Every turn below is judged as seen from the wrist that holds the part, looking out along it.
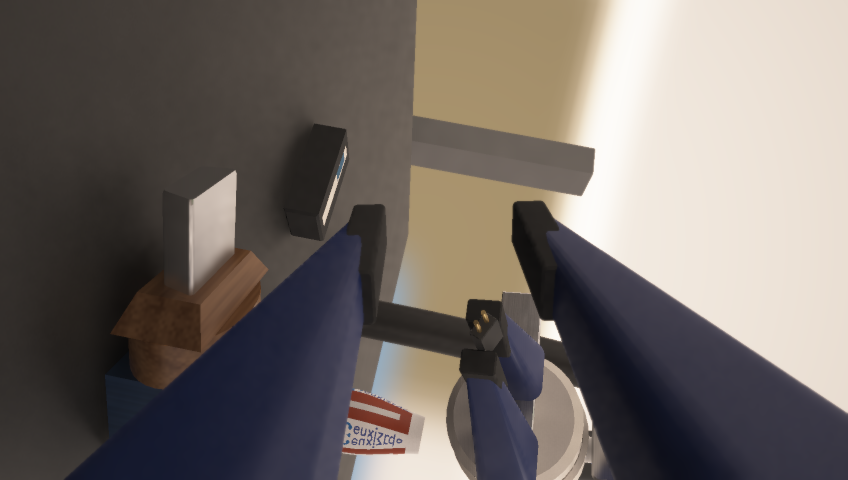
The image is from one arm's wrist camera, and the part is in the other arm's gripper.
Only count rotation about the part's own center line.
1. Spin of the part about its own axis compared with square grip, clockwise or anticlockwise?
anticlockwise
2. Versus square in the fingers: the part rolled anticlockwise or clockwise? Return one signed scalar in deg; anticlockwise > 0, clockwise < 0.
30
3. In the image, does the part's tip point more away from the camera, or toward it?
toward
